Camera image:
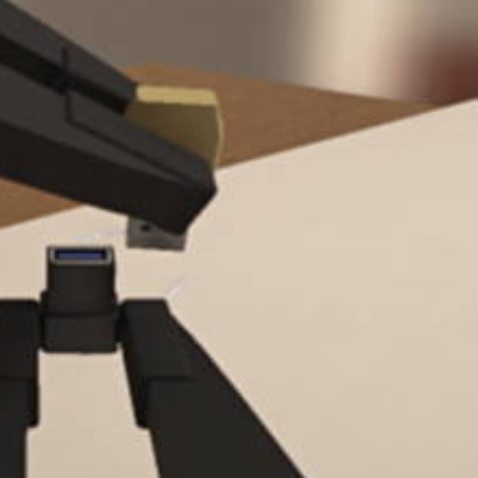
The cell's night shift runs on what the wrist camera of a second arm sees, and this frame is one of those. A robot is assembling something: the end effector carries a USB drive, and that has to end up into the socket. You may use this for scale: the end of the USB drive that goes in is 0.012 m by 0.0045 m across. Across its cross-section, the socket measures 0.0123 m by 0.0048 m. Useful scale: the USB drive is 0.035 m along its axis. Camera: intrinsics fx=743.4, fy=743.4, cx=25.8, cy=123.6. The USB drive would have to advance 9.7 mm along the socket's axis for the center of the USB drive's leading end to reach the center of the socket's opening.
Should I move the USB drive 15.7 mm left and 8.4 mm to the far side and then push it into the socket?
Not yet. Swing the USB drive's back end 3° left and 6° to the far side, pivoting on its tip. Twist it 3° counterclockwise, as seen from its back end. Then make that move, and guide it straight in.
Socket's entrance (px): (80, 254)
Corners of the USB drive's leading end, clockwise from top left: (125, 235), (182, 239), (184, 253), (126, 249)
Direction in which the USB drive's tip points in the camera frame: [-0.03, 0.86, 0.50]
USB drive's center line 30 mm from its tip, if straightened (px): (164, 111)
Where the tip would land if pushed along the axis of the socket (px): (151, 282)
